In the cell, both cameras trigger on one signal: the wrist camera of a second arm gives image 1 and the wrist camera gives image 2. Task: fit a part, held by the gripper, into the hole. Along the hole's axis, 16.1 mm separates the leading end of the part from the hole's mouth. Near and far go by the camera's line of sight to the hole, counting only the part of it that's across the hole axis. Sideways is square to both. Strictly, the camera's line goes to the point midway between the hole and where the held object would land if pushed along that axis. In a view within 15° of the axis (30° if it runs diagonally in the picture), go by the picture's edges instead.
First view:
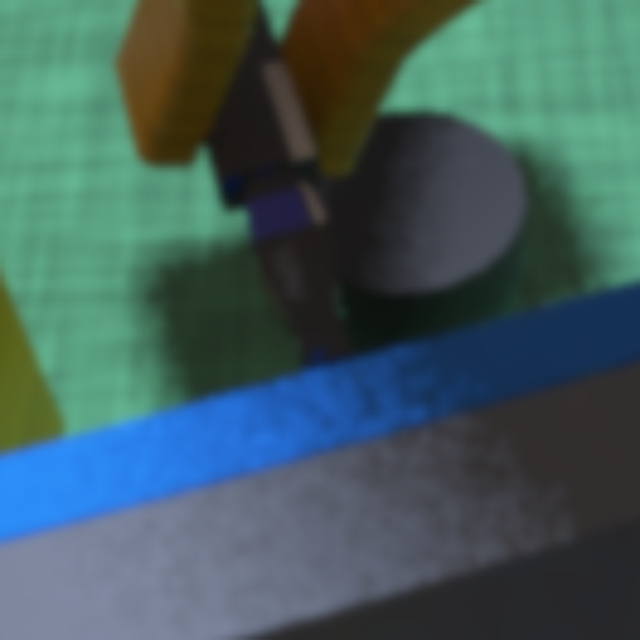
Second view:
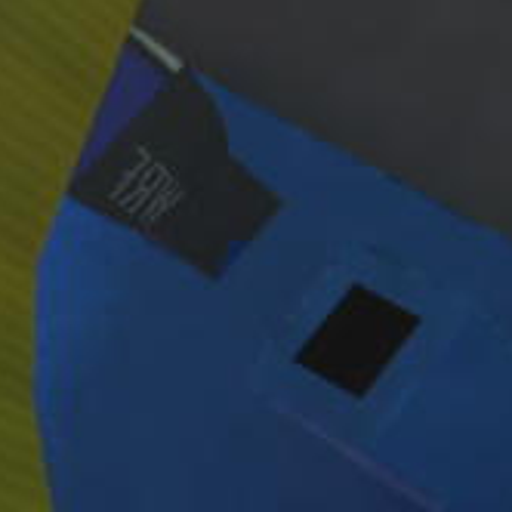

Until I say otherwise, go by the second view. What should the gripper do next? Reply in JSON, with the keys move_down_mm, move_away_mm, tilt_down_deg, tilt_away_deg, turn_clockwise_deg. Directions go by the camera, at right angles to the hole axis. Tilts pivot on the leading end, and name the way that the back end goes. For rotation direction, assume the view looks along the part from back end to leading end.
{"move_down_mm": -0.1, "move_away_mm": -0.2, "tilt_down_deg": 0, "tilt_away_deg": 0, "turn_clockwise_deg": 0}
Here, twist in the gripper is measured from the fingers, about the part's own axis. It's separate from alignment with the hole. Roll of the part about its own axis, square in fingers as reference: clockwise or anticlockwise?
clockwise
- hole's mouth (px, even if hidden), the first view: (386, 528)
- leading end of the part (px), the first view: (331, 372)
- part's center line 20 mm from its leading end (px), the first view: (276, 204)
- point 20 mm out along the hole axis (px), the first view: (322, 337)
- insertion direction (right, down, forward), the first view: [0.32, 0.75, -0.57]
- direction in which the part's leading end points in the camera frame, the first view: [0.32, 0.75, -0.57]
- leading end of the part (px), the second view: (218, 224)
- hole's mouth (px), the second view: (357, 339)
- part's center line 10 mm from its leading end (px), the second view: (111, 134)
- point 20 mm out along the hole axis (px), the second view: (184, 192)
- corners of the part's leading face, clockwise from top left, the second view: (217, 167), (285, 204), (218, 283), (149, 244)
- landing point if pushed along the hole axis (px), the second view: (353, 338)
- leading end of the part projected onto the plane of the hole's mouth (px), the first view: (383, 528)
